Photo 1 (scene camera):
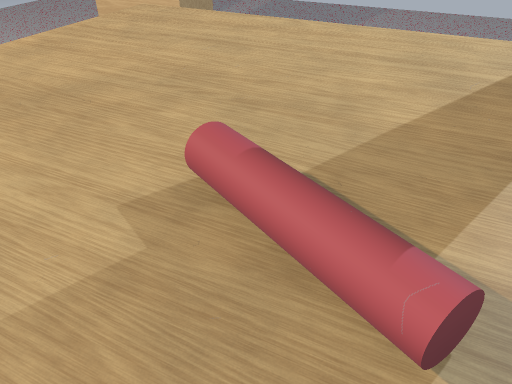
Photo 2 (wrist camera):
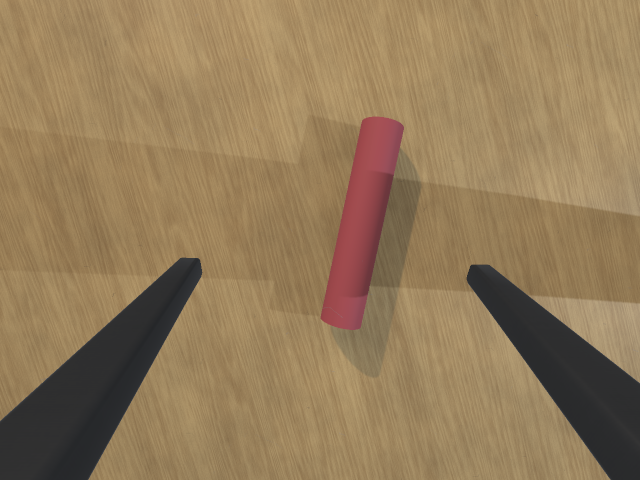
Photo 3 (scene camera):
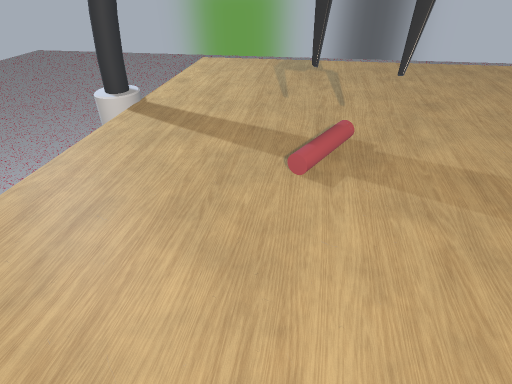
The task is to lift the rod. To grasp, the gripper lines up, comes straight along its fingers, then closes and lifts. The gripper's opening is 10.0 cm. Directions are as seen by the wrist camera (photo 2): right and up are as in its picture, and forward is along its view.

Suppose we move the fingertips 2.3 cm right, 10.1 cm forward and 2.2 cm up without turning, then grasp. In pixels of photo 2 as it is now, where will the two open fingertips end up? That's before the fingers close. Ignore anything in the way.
(290, 222) and (431, 226)

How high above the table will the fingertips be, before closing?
1.4 cm

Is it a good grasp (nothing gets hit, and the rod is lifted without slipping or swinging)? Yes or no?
Yes
